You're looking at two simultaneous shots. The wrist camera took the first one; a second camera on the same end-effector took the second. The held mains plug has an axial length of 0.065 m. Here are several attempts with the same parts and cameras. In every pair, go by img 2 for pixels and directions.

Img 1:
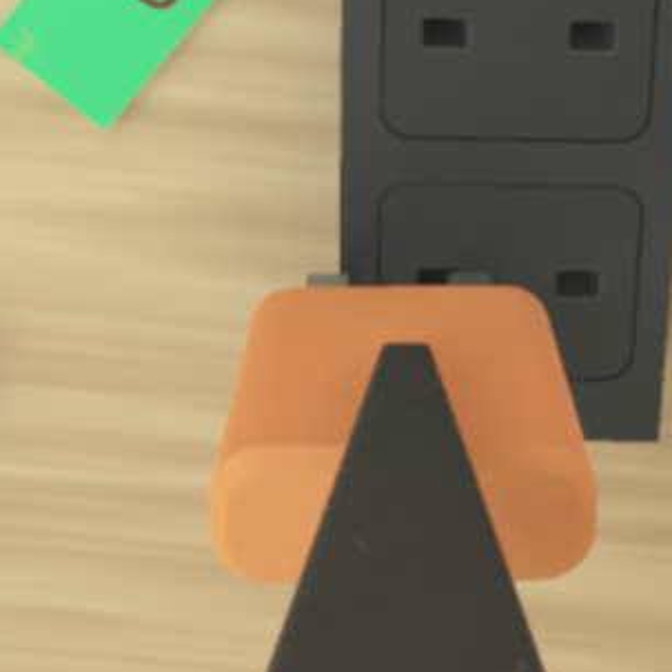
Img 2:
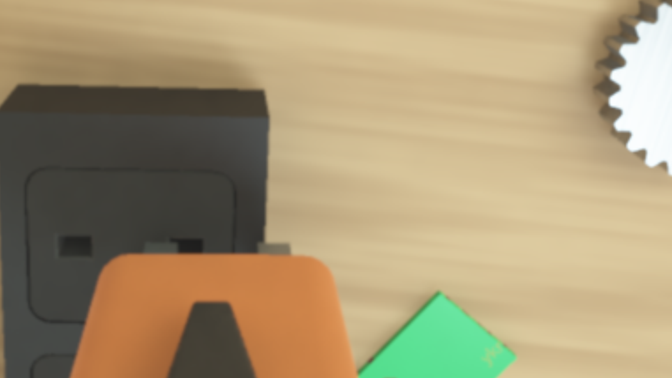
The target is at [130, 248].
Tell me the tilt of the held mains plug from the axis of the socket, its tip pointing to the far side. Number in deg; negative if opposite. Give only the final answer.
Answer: -0.2
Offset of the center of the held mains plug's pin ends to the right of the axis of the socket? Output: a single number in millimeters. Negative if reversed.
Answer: +17.2
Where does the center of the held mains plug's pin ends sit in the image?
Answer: [217, 251]
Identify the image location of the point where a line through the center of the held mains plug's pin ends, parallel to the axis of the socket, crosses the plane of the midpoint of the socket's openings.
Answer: [217, 250]
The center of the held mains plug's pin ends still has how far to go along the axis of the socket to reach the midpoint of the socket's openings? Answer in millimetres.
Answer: 0.6 mm

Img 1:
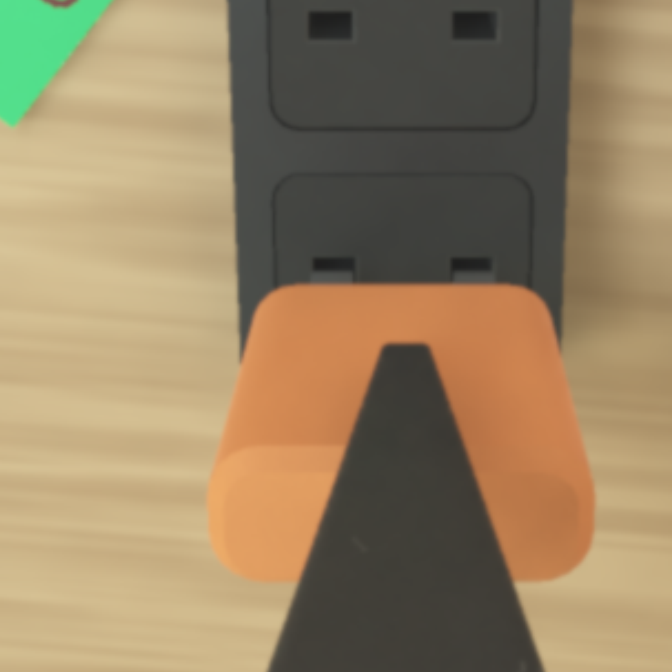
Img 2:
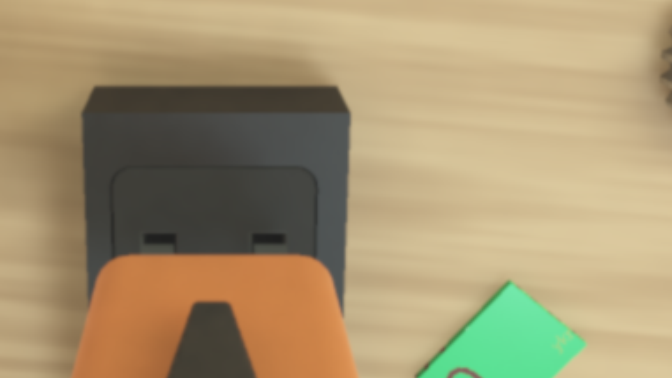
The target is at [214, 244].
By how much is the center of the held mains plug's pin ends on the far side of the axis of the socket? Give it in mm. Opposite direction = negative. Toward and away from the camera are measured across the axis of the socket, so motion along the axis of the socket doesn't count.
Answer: 0.0
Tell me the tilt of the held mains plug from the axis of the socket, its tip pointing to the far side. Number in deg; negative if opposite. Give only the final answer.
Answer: 0.0
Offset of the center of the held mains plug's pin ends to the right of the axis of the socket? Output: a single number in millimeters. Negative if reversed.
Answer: 0.0
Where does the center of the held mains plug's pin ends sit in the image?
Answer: [214, 252]
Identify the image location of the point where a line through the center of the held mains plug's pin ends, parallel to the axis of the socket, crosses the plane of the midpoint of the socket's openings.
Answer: [214, 244]
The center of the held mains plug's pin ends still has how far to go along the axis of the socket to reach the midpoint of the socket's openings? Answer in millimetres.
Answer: 4.3 mm

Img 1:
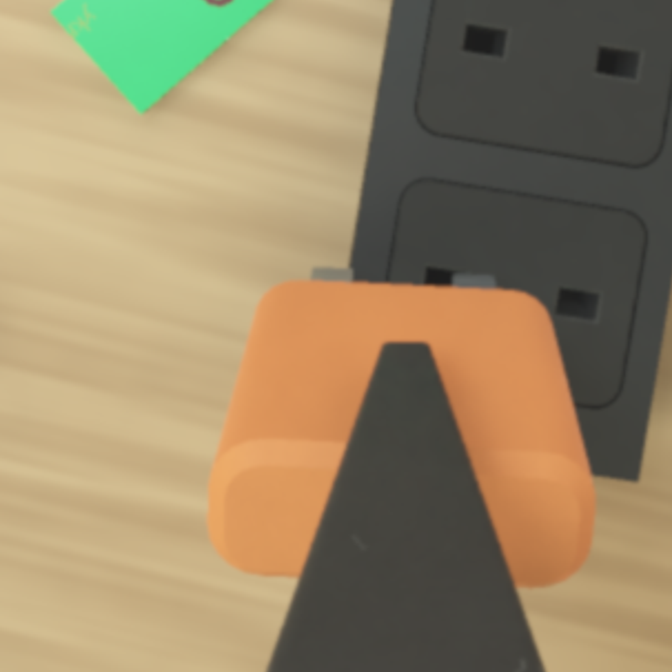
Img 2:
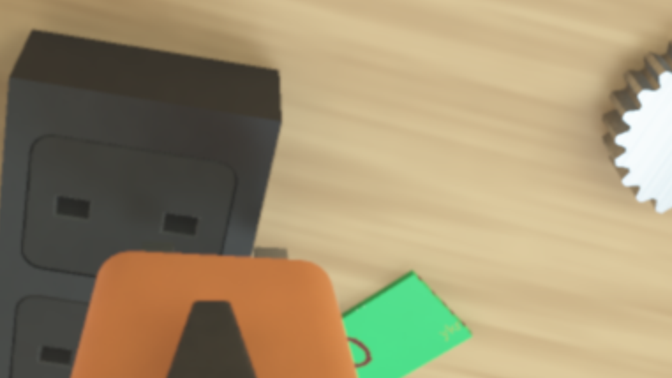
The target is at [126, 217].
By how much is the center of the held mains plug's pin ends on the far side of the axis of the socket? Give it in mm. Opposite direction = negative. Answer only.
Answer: +1.1
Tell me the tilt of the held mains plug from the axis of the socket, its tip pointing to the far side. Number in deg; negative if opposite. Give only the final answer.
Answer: +13.7
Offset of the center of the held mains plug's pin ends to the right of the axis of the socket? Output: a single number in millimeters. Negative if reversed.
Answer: +18.2
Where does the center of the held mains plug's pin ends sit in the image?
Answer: [214, 253]
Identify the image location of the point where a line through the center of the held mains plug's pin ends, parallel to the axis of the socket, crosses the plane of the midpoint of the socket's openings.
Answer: [215, 232]
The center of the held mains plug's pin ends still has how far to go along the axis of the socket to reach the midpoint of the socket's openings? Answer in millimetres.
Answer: 6.9 mm

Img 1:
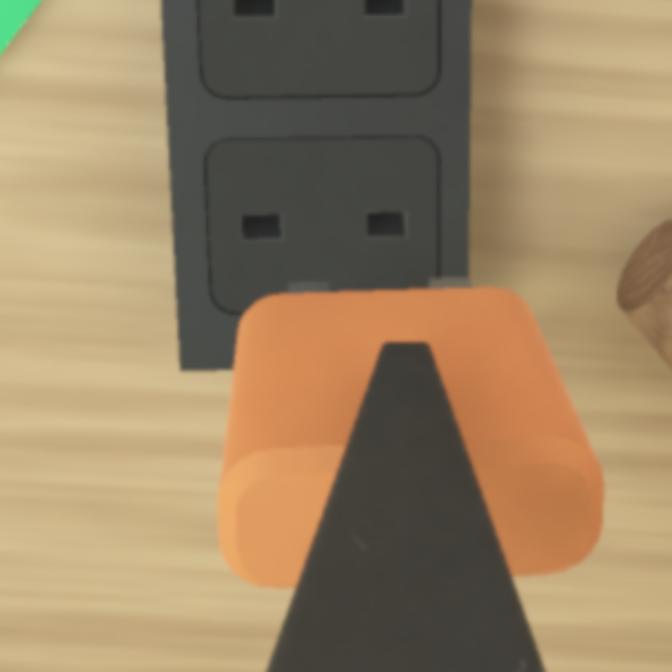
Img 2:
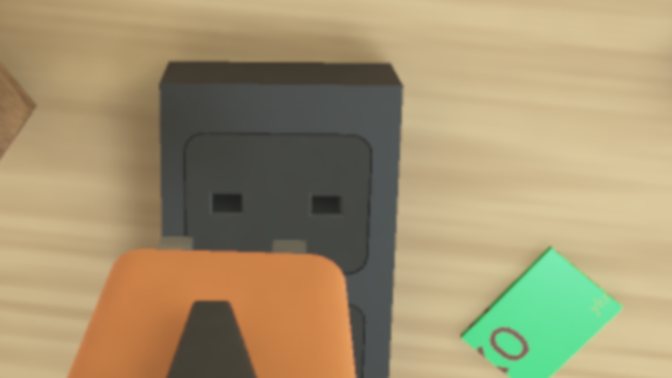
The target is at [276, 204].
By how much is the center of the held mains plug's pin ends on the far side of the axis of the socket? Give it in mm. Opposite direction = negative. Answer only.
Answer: -0.9
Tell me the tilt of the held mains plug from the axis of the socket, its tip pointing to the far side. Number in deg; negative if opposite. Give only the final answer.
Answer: -1.2
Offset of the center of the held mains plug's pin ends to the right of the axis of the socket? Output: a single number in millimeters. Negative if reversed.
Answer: -8.9
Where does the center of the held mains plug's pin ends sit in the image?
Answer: [233, 246]
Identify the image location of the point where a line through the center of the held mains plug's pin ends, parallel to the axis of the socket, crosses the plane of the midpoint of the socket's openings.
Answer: [236, 199]
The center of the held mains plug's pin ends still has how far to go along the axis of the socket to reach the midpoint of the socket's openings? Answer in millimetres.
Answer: 26.4 mm
